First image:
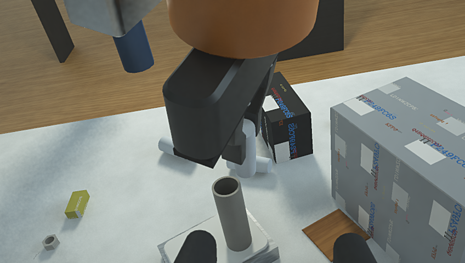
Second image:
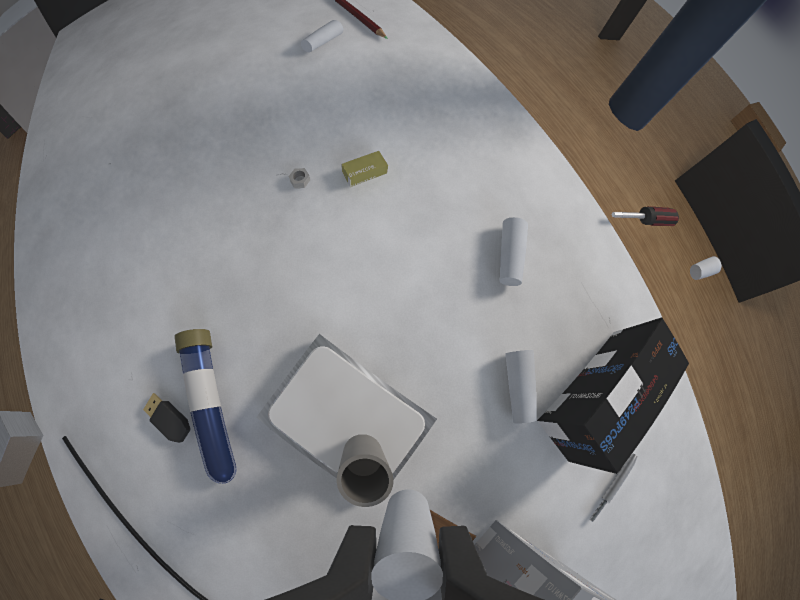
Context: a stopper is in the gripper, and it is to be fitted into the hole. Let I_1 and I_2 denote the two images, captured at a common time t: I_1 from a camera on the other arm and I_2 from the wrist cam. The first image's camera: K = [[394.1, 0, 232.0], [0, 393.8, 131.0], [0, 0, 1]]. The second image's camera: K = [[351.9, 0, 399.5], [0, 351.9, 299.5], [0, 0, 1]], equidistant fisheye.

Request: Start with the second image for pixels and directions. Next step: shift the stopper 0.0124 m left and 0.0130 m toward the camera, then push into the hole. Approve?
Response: No. Tilt the stopper's tail end 10 degrees right and 6 degrees toward the camera, pivoting on its tip. Then make that move, and guide it straight in.
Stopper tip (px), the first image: [245, 169]
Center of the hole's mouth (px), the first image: [226, 186]
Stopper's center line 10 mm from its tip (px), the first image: [244, 161]
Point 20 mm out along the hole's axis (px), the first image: [221, 165]
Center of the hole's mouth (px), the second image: [365, 481]
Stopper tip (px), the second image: [407, 507]
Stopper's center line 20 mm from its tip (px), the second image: [407, 534]
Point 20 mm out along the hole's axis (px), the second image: [366, 496]
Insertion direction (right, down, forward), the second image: [-0.12, 0.26, 0.96]
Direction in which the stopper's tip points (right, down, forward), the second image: [0.02, 0.12, 0.99]
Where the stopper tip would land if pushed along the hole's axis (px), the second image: [406, 503]
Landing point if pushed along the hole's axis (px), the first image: [246, 174]
